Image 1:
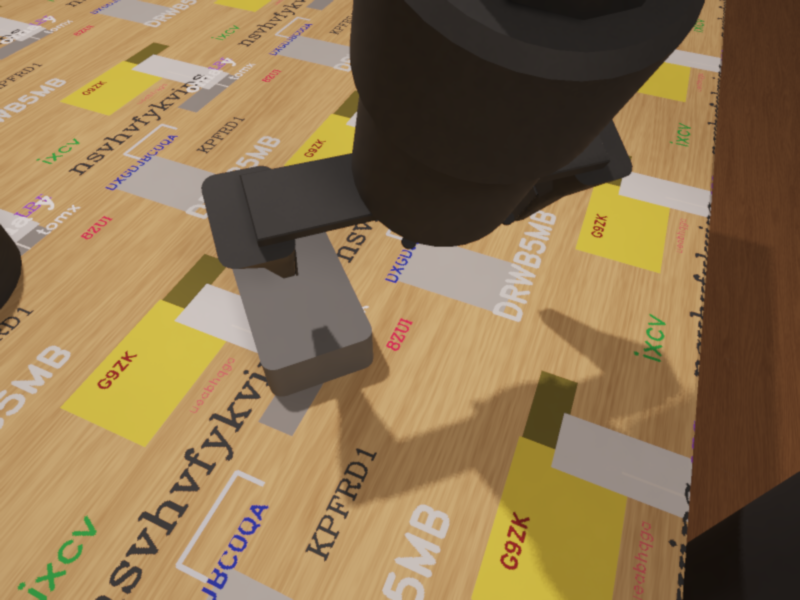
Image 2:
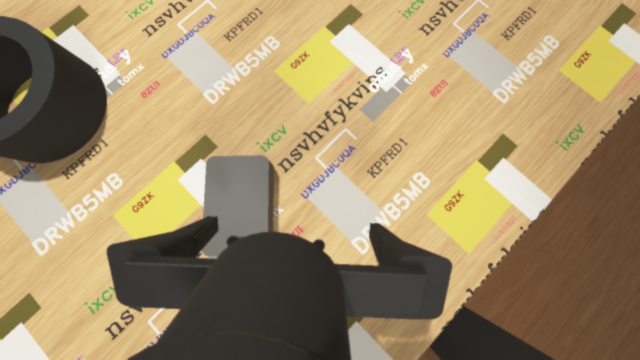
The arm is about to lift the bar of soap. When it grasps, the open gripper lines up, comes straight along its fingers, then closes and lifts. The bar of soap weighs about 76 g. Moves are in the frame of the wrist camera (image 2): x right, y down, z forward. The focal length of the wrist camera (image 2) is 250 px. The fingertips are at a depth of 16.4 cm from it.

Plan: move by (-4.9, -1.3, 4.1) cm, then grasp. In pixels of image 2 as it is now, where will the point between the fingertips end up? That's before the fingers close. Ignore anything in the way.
(239, 201)

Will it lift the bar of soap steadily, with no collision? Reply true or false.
true

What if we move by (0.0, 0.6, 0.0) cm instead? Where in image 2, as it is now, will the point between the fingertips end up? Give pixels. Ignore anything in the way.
(293, 235)

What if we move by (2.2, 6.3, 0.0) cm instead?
(327, 323)

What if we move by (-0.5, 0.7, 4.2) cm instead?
(292, 225)

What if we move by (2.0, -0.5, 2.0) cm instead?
(323, 214)

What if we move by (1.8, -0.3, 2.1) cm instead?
(321, 217)

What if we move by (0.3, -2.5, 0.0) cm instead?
(298, 188)

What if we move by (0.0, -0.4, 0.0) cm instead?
(293, 220)
